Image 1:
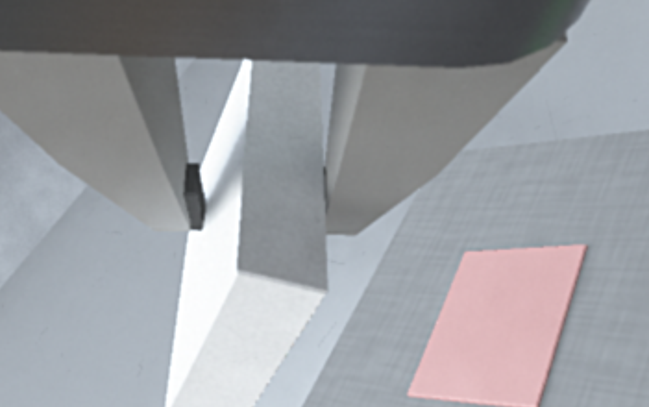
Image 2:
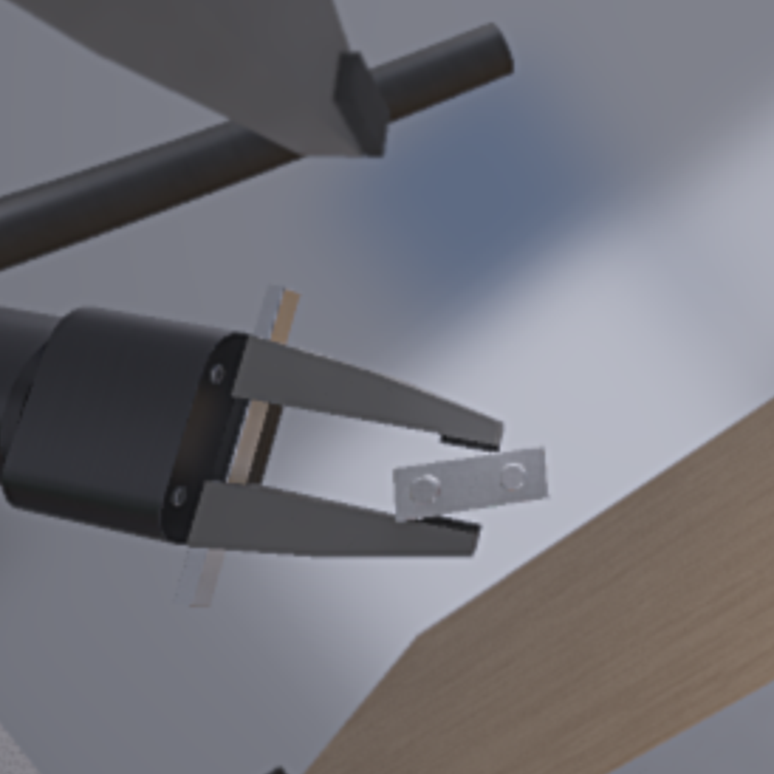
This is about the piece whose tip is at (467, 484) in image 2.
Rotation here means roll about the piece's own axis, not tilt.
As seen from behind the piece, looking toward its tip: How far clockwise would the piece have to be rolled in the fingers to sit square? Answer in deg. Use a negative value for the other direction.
-18
